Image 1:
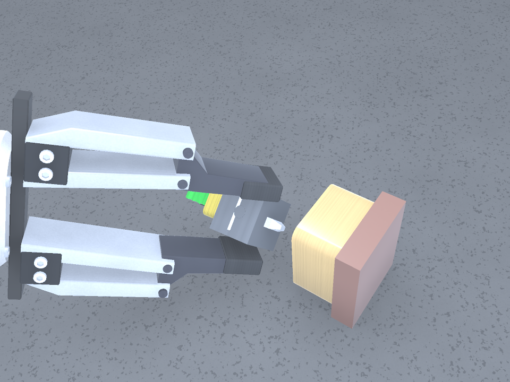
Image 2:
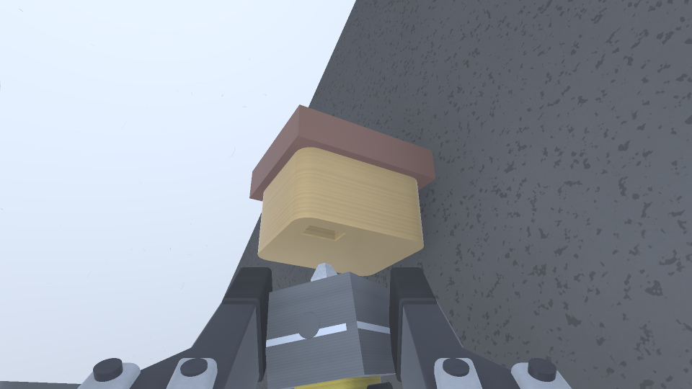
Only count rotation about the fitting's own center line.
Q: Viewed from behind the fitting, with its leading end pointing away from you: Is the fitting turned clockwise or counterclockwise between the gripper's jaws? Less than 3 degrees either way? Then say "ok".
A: Counterclockwise
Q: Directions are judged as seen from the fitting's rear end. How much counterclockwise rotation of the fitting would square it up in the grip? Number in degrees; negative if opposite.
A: -26
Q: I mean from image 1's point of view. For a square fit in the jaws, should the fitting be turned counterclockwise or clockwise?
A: Counterclockwise
